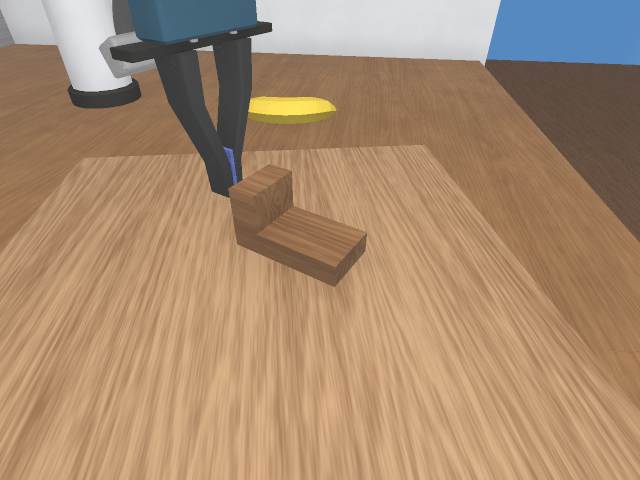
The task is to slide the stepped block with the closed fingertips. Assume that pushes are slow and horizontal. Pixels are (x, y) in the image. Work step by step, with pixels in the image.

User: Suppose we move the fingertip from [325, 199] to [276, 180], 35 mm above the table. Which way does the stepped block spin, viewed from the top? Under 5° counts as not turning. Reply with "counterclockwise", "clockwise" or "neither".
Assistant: Center of mass: [289, 226]
Looking along the push, its line passes 18 mm right of the center of mass.
Pushing on the right turns it counterclockwise.
Answer: counterclockwise
